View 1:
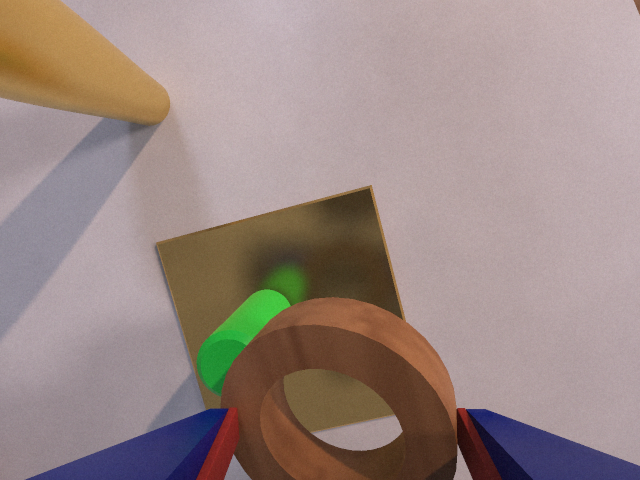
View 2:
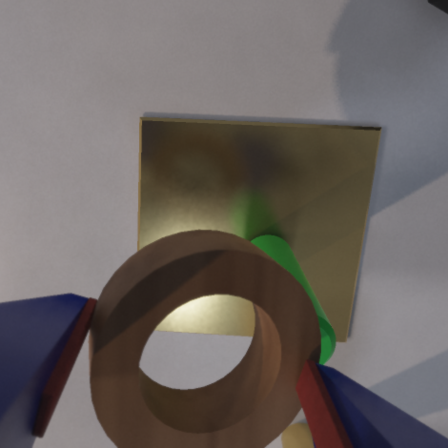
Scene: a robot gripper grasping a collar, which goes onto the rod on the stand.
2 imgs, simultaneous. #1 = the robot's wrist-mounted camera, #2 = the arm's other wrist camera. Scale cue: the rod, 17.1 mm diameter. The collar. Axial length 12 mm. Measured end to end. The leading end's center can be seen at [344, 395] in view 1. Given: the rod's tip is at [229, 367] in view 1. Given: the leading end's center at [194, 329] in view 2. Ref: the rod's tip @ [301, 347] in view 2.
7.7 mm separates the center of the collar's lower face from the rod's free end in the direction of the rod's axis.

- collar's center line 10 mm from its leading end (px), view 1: [332, 427]
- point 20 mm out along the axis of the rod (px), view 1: [198, 412]
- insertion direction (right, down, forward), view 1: [0.07, -0.10, 0.99]
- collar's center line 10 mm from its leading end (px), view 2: [209, 358]
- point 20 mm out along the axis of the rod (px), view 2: [329, 421]
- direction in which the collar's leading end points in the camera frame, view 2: [-0.22, -0.14, 0.97]
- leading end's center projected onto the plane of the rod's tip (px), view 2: [194, 308]
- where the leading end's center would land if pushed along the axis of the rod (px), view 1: [344, 379]

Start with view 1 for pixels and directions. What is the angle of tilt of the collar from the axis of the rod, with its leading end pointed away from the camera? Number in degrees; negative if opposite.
-14

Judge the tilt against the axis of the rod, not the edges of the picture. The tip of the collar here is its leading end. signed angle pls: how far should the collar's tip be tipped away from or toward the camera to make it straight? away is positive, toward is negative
+14°

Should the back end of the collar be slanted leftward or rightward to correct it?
It should be slanted rightward.
